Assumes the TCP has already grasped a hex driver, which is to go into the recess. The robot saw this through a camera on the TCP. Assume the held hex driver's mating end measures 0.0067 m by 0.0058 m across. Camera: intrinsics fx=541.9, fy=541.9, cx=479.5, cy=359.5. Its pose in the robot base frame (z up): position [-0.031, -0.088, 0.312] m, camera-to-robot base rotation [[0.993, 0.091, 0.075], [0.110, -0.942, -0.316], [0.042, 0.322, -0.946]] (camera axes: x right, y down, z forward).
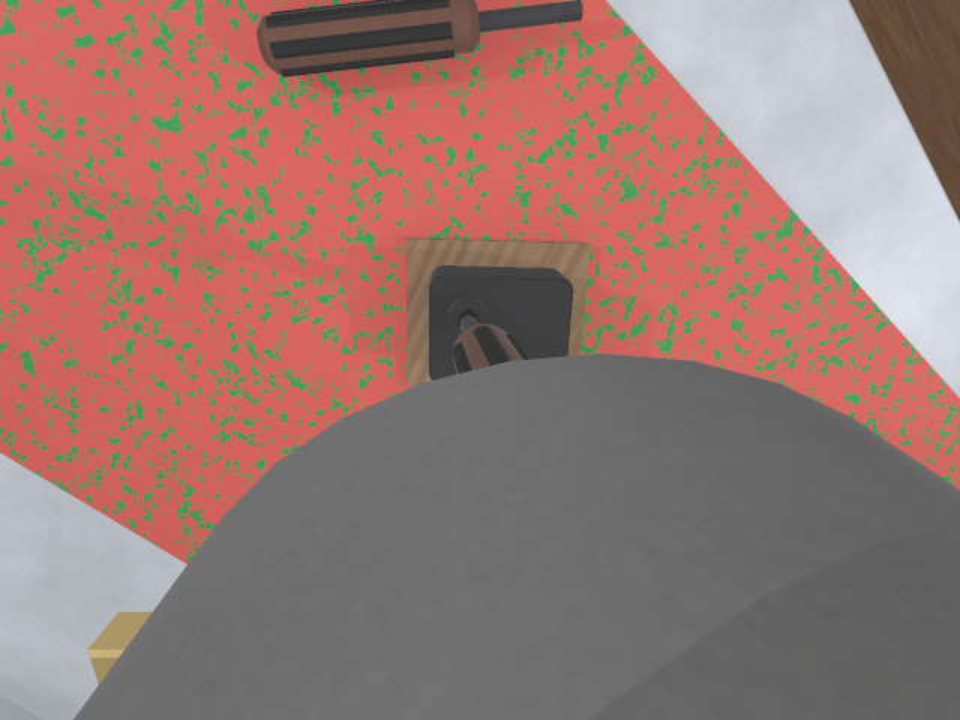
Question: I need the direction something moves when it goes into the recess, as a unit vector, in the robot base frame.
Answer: [0.00, 0.00, -1.00]
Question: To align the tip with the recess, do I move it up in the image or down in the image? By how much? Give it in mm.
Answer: Up, 0.7 mm
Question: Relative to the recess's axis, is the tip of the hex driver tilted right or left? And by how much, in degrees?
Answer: Left, 5.2°
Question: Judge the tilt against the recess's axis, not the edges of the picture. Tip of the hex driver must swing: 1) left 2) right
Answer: 2
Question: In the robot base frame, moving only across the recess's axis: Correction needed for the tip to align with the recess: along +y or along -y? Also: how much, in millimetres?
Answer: +y, 0.7 mm
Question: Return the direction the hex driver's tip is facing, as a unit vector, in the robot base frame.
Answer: [-0.09, -0.04, -1.00]
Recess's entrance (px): (468, 319)
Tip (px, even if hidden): (468, 323)
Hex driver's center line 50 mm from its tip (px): (487, 361)
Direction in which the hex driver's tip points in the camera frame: [-0.13, -0.29, 0.95]
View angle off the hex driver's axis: 14.7°
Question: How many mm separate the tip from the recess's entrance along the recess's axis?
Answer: Hard to tell when looking along the axis: probably 0 to 13 mm. A look from the side would help.
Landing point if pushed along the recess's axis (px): (468, 321)
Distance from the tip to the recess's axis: 0.7 mm
